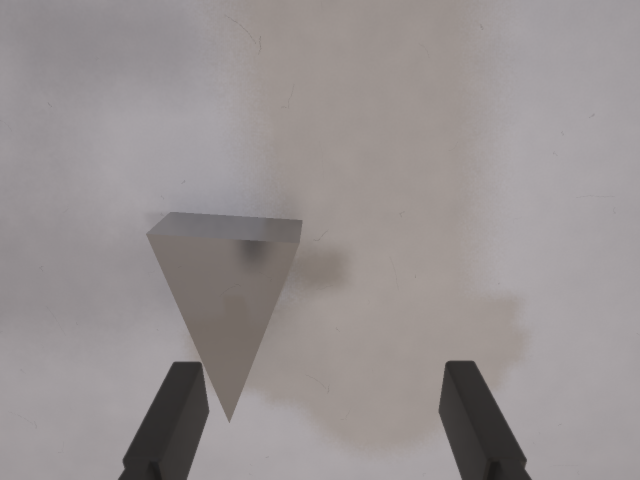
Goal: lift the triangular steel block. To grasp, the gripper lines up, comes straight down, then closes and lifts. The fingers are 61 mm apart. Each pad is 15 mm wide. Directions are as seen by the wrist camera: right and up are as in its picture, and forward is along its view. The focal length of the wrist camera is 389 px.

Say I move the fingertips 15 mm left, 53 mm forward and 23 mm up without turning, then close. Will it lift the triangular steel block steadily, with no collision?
No.

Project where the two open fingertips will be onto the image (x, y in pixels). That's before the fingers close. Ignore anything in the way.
(206, 278) and (360, 277)

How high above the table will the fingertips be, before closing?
10 mm

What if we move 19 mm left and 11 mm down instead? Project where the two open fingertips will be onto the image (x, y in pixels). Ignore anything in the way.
(131, 429) and (366, 429)

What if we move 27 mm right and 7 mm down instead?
(311, 414) and (546, 413)

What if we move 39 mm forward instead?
(237, 346) and (407, 346)

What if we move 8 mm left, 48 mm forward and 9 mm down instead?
(222, 364) and (381, 363)

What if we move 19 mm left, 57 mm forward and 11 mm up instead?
(199, 307) and (350, 307)

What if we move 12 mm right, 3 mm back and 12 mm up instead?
(250, 345) and (493, 344)
